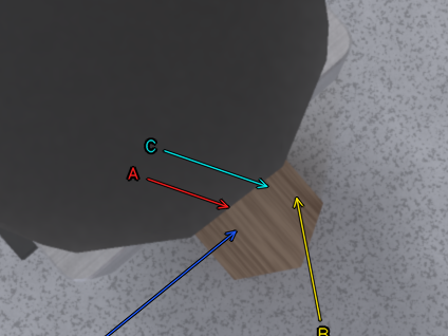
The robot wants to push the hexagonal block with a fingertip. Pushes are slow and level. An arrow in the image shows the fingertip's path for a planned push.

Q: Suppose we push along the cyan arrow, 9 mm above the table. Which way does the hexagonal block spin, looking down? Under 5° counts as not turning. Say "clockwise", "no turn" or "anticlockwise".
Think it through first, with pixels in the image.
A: The push goes from (164, 150) to (266, 186).
In the image, it goes mostly right.
The center of mass is at (256, 216).
The push's line passes above the center of mass.
Pushing right, above the center of mass, turns it clockwise.
Answer: clockwise
